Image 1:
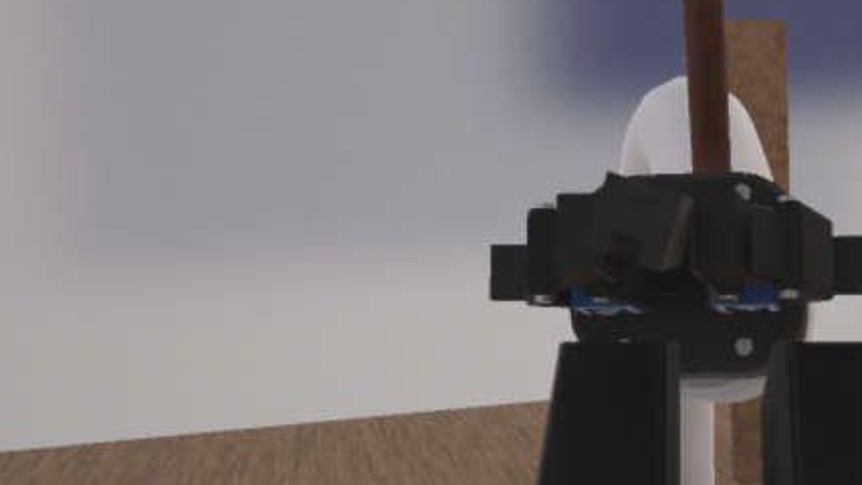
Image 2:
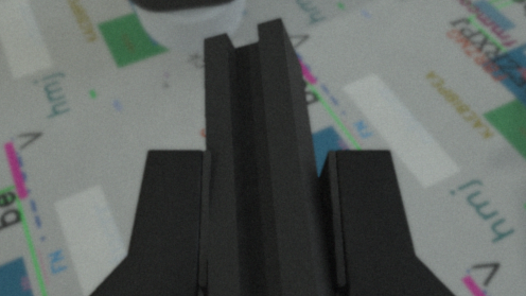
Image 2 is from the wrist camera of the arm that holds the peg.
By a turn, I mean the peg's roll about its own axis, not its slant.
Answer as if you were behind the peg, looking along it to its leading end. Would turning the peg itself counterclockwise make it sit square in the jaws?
no
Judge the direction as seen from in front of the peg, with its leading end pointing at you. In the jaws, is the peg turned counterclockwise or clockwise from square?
clockwise
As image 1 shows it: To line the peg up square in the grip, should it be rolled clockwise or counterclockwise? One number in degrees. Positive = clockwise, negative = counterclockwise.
-19.0
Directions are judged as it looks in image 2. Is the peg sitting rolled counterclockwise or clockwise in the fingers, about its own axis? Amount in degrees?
counterclockwise, 19.0°
